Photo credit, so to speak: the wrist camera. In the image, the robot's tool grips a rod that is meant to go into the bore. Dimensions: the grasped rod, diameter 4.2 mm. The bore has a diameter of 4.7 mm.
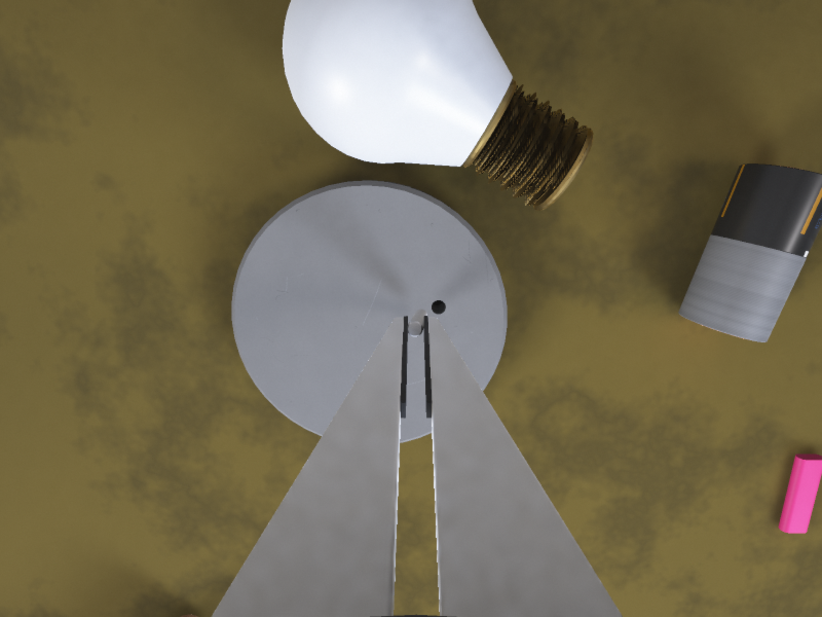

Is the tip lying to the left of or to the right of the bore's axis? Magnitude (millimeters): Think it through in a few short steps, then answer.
Tip at (421, 315), bore at (438, 307)
Gap along the axis ≈ 5.3 mm
Pushed straight in, it lands at (420, 311)
Its miss has a component of 18.1 px to the left
Scale that way ≈ 3.07 px/mm
Offset = 18.1 / 3.07 = 5.9 mm
=> Left, 5.9 mm
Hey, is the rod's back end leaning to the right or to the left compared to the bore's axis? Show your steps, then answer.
Tip at (421, 315)
20 mm back along its center line: (416, 324)
If it were straight, that would be at (421, 335)
The difference has a component of 3.7 px to the left
At about 3.64 px/mm, that's 3.7 / 3.64 = 1.0 mm
Its back end leans asin(1.0 / 20) = 3° that way, so its tip points to the right
=> Left
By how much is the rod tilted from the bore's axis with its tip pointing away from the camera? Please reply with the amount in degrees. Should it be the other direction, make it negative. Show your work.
If it were straight, the rod would be seen about 16° from end-on
It's seen about 8° from end-on
Its back end leans 16 - 8 = 8° nearer to the camera, so its tip points further from the camera
=> 8
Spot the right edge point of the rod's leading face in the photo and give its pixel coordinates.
(427, 314)
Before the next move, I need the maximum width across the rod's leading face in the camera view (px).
13 px
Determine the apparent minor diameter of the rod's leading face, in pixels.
13 px
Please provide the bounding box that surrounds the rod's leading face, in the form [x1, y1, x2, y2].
[414, 308, 427, 322]
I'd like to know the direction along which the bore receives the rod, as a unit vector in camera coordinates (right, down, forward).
[0.01, -0.26, 0.97]
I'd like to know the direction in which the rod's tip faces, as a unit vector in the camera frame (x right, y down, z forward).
[0.08, -0.11, 0.99]
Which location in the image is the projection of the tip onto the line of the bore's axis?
(439, 311)
